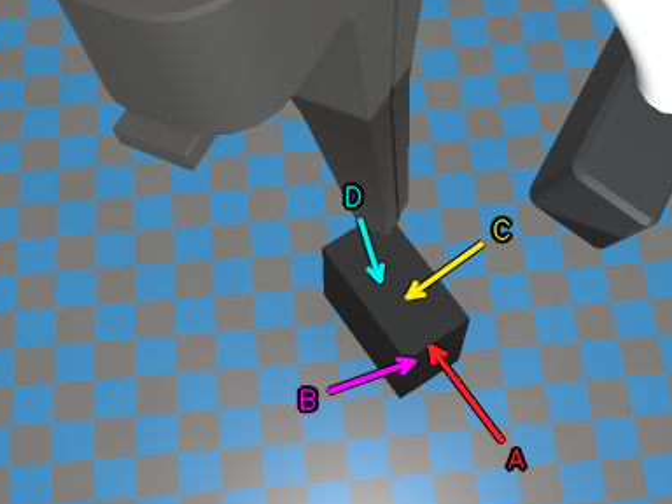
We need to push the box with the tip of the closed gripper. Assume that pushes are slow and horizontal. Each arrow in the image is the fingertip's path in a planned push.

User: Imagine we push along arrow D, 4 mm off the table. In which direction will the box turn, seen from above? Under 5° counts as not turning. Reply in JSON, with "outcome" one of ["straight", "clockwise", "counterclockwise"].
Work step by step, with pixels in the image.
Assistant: The push goes from (360, 220) to (379, 280).
In the image, it goes mostly down.
The center of mass is at (392, 305). Projected to the push's height, it's at (390, 324).
The push's line passes through the center of mass.
Pushing down, through the center of mass, slides it with almost no turn.
Answer: {"outcome": "straight"}
